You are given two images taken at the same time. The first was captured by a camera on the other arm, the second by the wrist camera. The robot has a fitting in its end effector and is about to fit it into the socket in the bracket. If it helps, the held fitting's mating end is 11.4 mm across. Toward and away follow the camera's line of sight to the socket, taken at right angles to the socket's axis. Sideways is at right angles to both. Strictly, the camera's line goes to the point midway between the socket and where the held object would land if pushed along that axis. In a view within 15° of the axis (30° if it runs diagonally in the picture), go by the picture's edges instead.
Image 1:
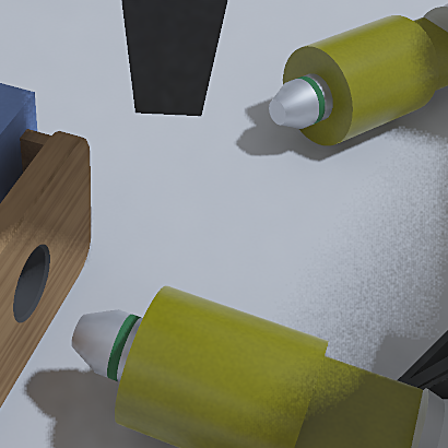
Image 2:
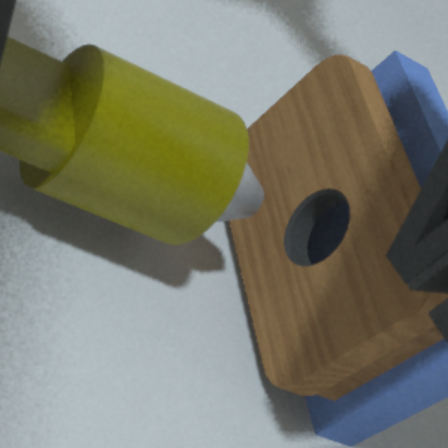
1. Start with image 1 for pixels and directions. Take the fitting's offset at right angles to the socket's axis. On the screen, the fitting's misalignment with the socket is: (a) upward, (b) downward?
(b) downward
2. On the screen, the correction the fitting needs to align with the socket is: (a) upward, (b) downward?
(a) upward
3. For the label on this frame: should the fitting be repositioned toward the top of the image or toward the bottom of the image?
Top
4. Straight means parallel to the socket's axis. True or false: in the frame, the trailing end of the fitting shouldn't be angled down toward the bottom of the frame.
True
